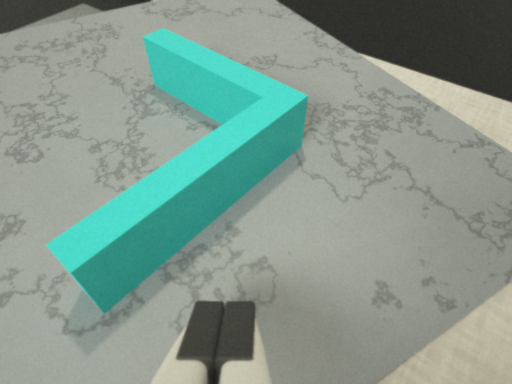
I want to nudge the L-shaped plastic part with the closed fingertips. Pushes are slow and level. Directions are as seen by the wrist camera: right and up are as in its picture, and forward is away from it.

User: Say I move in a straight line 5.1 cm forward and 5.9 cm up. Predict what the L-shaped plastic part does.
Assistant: It slides along with almost no turn.

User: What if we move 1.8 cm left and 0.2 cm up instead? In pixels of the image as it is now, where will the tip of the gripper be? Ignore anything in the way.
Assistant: (167, 315)

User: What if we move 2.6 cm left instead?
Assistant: (142, 323)
